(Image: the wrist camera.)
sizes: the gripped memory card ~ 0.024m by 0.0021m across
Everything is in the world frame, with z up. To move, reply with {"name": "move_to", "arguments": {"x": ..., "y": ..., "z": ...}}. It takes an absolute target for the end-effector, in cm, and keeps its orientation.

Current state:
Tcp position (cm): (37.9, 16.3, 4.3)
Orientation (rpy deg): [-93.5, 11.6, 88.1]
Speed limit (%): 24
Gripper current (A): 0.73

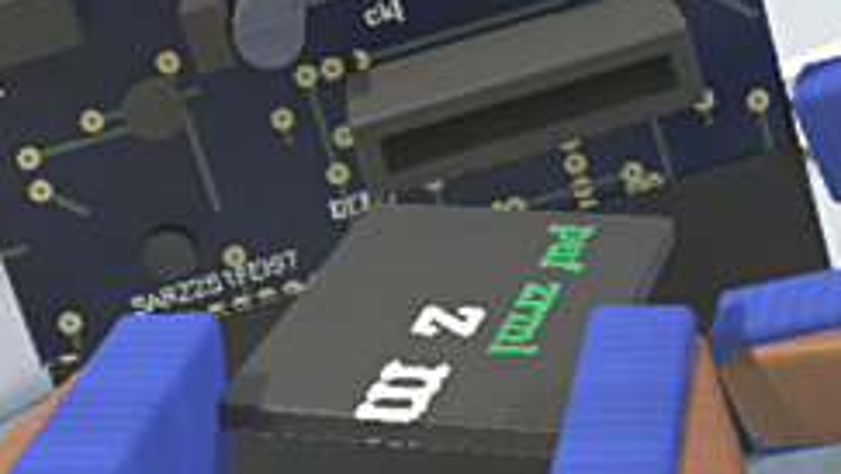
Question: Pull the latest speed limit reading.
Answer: 24%
